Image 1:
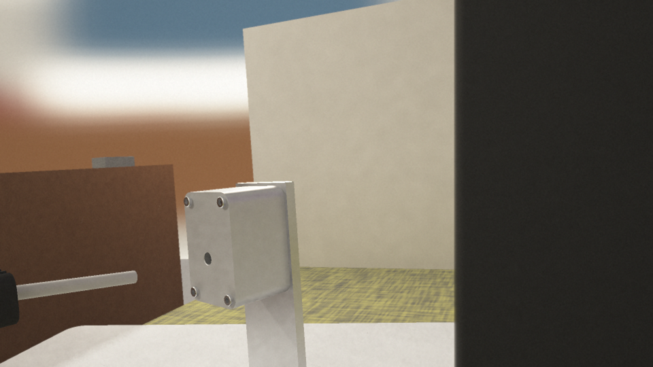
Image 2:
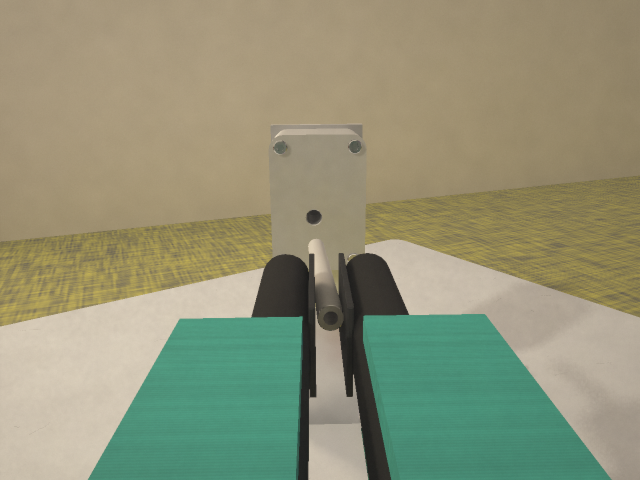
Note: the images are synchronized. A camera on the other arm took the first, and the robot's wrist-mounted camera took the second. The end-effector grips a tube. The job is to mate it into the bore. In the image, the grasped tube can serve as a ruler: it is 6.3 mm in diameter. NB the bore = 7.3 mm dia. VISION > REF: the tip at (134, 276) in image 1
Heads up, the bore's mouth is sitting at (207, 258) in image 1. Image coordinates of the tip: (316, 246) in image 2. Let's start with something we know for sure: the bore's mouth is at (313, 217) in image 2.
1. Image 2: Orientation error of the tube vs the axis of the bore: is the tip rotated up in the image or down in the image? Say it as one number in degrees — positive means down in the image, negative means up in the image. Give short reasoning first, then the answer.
Tip at (316, 246)
50 mm back along its center line: (323, 282)
If it were straight, that would be at (317, 297)
The difference has a component of 14.8 px up in the image
At about 3.19 px/mm, that's 14.8 / 3.19 = 4.6 mm
Its tail end leans asin(4.6 / 50) = 5° that way, so its tip points down in the image
Final answer: +5
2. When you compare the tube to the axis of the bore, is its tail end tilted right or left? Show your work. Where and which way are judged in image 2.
Tip at (316, 246)
50 mm back along its center line: (323, 282)
If it were straight, that would be at (317, 297)
The difference has a component of 5.8 px right
At about 3.43 px/mm, that's 5.8 / 3.43 = 1.7 mm
Its tail end leans asin(1.7 / 50) = 2° that way, so its tip points left
Final answer: right
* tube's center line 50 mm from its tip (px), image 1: (26, 291)
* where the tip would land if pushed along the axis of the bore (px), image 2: (315, 219)
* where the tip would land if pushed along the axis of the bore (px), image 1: (208, 260)
